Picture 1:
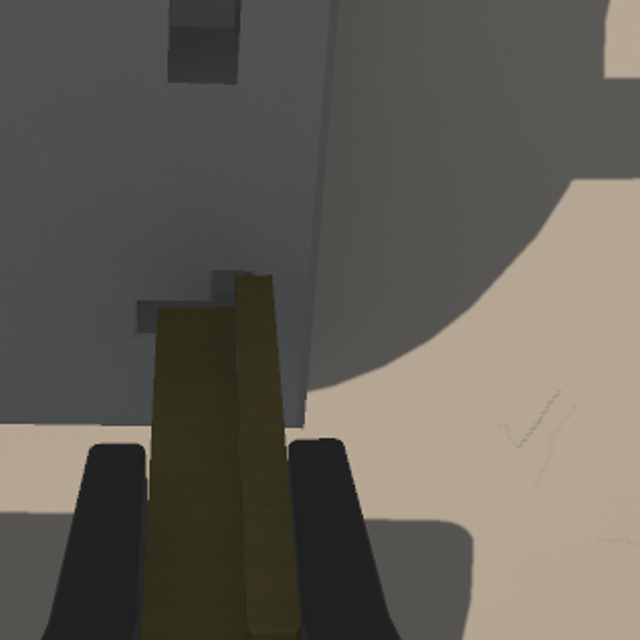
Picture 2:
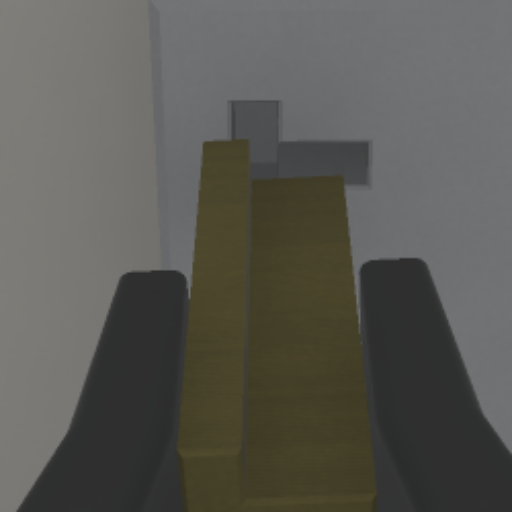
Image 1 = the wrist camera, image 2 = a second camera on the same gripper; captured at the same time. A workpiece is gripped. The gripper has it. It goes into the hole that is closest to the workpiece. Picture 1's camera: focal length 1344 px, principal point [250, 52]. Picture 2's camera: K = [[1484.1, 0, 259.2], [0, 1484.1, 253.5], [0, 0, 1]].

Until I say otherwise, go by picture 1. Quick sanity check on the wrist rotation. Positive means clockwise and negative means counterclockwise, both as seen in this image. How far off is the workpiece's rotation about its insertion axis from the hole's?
-3°

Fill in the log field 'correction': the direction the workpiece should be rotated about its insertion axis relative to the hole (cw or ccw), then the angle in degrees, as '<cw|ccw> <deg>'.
cw 3

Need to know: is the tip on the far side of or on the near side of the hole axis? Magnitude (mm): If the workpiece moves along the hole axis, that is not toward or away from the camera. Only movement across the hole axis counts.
near side, 2.1 mm

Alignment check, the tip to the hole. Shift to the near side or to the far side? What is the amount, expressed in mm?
far side, 2.1 mm

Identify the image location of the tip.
[214, 321]

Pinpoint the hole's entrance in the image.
[193, 319]

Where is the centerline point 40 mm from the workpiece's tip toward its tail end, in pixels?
[218, 560]

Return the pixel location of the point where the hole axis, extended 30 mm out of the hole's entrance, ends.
[192, 483]

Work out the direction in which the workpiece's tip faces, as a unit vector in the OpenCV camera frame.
[-0.03, -0.43, 0.90]

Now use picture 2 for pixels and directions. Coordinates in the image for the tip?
[276, 197]

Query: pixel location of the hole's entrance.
[300, 166]

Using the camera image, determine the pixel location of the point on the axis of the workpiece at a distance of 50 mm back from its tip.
[280, 483]

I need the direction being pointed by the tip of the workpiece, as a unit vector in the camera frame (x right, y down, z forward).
[0.00, -0.49, 0.87]

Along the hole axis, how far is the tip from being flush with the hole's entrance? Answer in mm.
3.2 mm

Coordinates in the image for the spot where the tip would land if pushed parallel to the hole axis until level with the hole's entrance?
[275, 184]

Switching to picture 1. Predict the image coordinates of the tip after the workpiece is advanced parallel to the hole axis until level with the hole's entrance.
[214, 306]

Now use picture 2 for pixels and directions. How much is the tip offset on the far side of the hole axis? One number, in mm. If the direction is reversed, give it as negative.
2.1

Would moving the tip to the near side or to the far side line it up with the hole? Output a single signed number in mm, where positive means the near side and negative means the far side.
2.1
